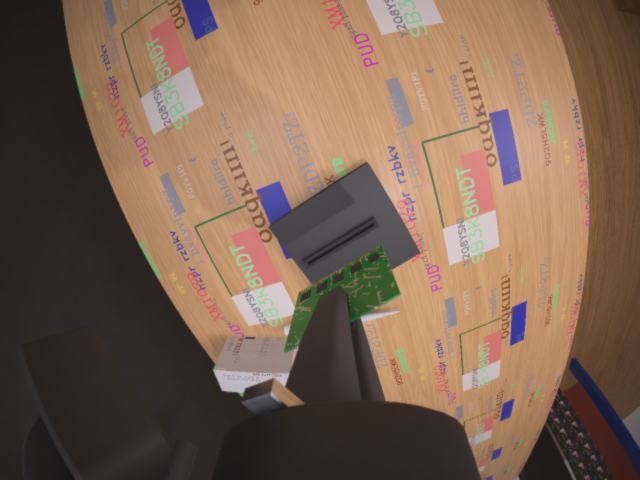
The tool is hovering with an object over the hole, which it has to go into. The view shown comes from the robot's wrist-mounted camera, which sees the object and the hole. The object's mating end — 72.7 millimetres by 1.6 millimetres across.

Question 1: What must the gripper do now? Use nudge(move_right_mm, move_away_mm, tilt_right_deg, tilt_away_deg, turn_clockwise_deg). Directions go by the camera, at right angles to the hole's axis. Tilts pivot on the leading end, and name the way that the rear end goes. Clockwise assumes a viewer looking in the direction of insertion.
nudge(2.0, 4.0, 1, 2, 0)
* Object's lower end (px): (339, 270)
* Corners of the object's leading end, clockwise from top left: (300, 291), (379, 245), (380, 247), (301, 292)
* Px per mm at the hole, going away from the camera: 1.0
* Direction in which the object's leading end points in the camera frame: [0.06, -0.33, 0.94]
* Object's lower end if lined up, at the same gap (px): (342, 274)
